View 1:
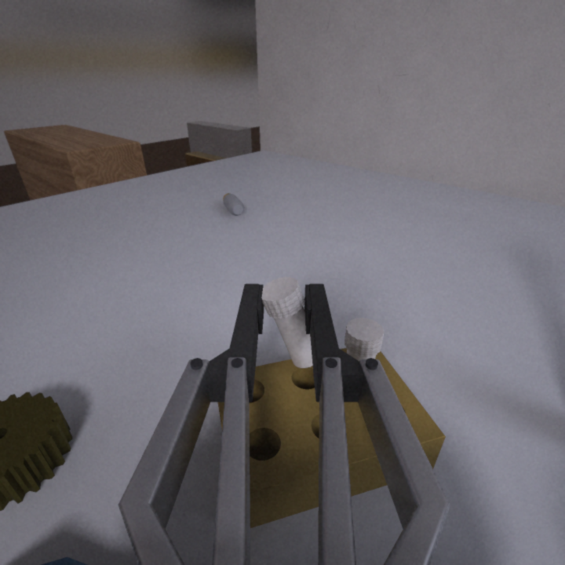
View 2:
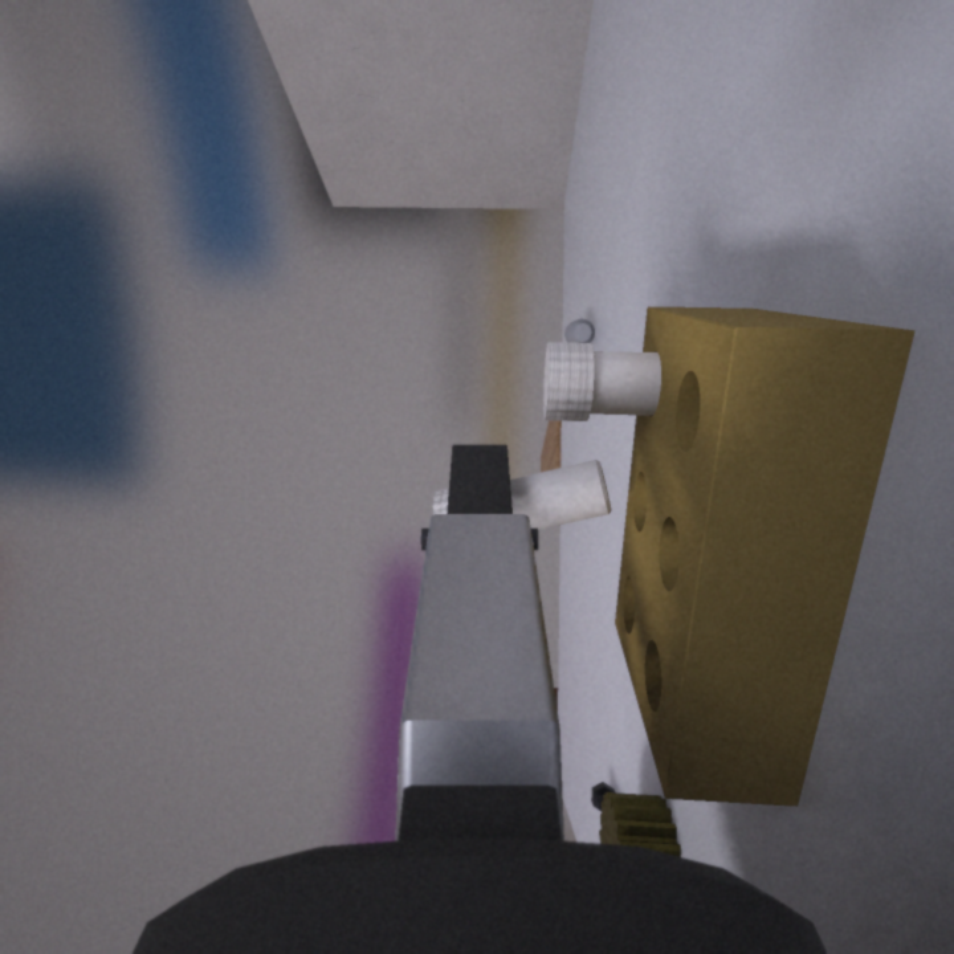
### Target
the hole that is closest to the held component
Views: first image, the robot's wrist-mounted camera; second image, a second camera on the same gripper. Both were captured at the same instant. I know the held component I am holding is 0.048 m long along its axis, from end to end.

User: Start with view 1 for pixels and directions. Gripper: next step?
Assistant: Swing the held component's tail end 18° right, pivoting on its leading end. Move the held component 6.3 mm closer to the camera. Then slide it straight in.
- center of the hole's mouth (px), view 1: [306, 377]
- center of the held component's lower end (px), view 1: [306, 358]
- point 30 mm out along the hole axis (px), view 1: [308, 335]
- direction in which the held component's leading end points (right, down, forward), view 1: [0.31, 0.81, 0.50]
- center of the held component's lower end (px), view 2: [605, 486]
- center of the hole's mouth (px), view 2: [639, 501]
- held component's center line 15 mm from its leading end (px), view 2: [553, 497]
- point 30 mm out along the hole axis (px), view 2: [529, 497]
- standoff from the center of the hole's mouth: 8.5 mm
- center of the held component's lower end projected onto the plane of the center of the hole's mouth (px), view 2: [636, 487]
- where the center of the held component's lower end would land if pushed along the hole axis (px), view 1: [306, 369]
